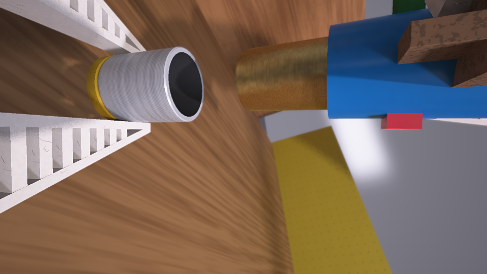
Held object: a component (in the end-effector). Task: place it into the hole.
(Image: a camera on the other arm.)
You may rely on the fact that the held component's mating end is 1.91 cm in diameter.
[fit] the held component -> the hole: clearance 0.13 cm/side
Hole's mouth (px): (187, 85)
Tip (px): (248, 81)
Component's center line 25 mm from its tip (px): (333, 74)
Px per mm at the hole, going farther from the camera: 1.5
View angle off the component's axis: 66°
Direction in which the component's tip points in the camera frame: [-0.90, -0.03, 0.43]
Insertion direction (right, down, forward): [-0.96, 0.00, 0.28]
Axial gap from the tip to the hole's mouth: 22 mm
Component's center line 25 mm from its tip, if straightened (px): (332, 75)
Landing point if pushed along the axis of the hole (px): (187, 85)
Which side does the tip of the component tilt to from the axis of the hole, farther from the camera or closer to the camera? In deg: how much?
9° farther
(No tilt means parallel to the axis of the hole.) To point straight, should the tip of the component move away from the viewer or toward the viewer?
toward
